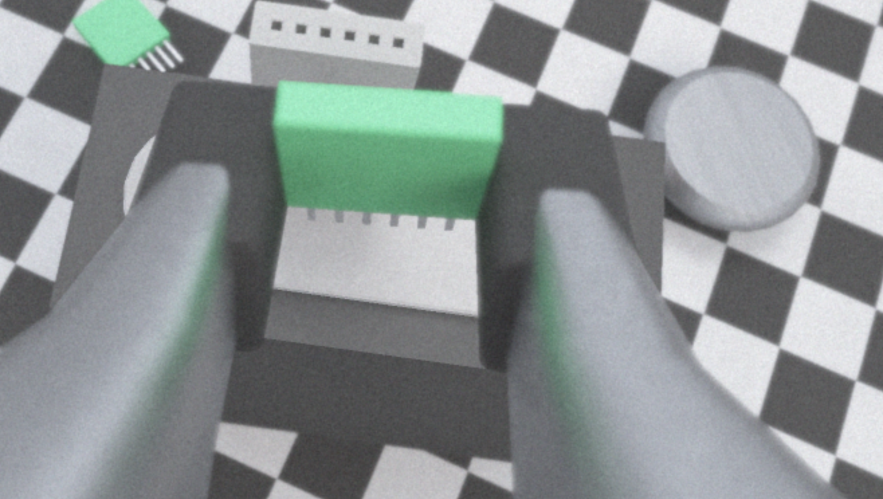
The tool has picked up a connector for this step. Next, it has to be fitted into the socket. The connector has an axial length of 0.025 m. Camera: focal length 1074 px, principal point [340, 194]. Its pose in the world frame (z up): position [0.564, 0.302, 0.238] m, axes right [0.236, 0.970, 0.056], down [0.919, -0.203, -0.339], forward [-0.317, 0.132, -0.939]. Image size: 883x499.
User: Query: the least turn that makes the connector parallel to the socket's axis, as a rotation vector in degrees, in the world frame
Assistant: [-4, 2, 0]
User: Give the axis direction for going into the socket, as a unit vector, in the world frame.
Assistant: [0.00, 0.00, -1.00]
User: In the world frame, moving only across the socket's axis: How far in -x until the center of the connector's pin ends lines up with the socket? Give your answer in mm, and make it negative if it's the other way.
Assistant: 21.9
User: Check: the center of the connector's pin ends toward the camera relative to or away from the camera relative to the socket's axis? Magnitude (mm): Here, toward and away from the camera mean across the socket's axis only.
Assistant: toward, 20.7 mm
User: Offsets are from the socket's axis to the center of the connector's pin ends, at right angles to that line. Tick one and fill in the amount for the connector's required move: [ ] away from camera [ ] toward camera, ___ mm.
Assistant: Away from camera, 20.7 mm
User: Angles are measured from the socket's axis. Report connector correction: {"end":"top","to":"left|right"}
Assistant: {"end":"top","to":"right"}
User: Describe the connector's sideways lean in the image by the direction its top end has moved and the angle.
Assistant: Left, 4°
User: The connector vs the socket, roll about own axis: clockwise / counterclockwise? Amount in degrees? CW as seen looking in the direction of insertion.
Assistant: counterclockwise, 3 deg
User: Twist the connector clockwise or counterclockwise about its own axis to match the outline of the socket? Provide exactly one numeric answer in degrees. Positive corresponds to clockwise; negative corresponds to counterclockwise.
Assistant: 3
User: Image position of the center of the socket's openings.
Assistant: [337, 33]
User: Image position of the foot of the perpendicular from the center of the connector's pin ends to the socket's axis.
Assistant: [339, 15]
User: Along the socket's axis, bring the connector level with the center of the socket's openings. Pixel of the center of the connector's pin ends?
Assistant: [376, 233]
